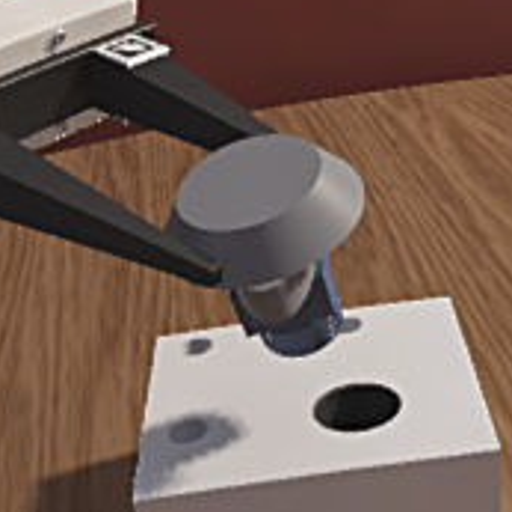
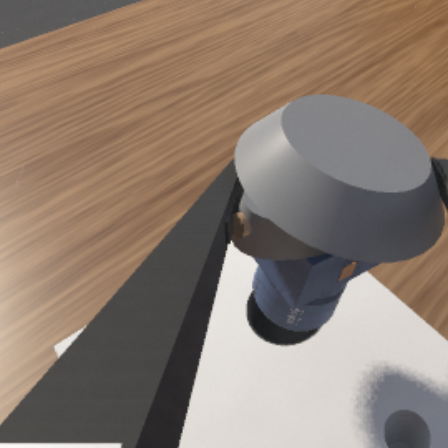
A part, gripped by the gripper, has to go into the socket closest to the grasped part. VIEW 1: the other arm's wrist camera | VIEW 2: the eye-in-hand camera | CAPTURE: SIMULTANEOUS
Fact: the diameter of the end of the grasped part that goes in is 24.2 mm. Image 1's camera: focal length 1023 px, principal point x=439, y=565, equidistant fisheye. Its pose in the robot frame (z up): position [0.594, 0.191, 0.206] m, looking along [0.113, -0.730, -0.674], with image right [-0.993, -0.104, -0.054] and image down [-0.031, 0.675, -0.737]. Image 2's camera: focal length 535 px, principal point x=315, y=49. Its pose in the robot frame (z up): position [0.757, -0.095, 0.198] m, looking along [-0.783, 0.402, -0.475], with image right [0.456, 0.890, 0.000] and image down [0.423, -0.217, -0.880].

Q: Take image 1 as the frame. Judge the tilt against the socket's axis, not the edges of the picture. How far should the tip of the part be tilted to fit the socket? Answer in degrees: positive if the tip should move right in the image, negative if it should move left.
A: -8.5°

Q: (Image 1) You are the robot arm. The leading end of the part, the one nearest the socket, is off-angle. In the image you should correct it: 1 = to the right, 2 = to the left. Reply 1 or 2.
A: 2

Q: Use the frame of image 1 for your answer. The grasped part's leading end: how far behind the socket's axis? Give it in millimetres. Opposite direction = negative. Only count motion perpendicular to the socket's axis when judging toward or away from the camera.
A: 7.0

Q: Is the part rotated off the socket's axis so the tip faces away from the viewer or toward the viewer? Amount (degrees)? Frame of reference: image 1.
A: 15.6° away

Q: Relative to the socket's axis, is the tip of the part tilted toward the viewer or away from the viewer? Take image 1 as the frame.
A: Away
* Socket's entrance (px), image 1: x=356, y=406
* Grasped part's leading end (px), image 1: x=302, y=327
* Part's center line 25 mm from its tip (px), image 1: x=278, y=263
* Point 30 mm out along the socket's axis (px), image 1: x=345, y=315
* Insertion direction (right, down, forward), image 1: [0.05, 0.74, 0.67]
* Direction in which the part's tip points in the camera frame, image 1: [0.16, 0.50, 0.85]
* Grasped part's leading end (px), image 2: x=293, y=293
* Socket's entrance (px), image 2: x=287, y=306
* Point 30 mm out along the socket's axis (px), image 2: x=284, y=240
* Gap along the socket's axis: 24.5 mm
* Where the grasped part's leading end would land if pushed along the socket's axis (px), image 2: x=295, y=347
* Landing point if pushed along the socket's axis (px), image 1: x=313, y=399
